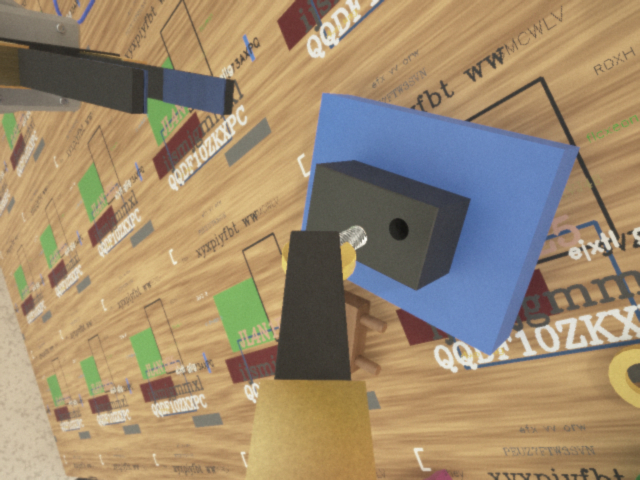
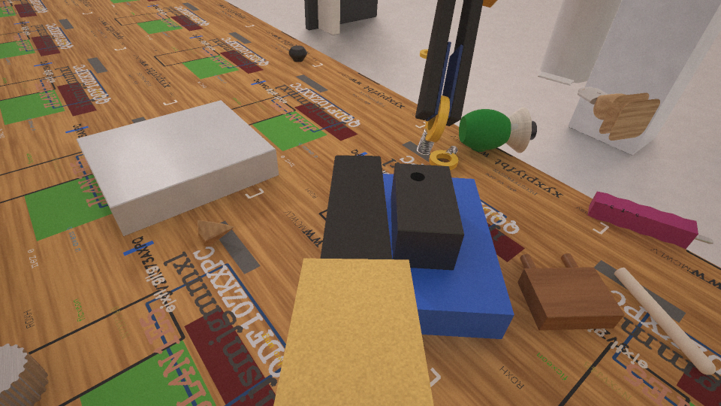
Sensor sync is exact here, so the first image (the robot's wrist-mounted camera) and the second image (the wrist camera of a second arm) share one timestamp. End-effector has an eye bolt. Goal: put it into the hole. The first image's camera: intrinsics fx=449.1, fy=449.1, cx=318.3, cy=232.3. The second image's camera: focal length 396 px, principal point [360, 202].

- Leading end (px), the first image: [358, 235]
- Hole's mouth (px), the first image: [398, 229]
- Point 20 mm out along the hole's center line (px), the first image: [369, 238]
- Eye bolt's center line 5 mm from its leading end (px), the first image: [350, 240]
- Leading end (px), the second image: [423, 151]
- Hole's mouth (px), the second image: [417, 176]
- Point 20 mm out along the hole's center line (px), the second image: [422, 148]
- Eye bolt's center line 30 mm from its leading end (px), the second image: [442, 104]
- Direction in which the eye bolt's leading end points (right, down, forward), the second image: [-0.23, 0.73, 0.64]
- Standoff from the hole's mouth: 20.9 mm
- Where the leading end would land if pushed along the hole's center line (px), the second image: [418, 180]
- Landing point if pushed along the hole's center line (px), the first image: [390, 225]
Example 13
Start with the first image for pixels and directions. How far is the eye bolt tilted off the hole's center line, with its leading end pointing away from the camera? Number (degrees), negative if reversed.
-7
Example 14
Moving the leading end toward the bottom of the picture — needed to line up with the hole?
Yes
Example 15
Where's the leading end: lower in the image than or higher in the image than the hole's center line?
Higher
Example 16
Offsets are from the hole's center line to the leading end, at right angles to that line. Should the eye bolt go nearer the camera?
Yes
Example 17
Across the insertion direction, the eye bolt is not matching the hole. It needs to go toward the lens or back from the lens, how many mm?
Toward the lens, 3.3 mm.
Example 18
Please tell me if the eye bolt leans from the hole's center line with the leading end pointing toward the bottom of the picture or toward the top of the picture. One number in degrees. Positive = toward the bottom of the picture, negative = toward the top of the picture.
-9
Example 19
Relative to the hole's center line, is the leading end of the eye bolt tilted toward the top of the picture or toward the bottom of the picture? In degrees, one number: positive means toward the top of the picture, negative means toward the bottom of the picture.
9
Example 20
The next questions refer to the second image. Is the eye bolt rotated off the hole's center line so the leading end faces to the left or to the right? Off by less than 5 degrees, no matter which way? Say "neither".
Left
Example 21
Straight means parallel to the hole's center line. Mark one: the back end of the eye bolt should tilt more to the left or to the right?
left
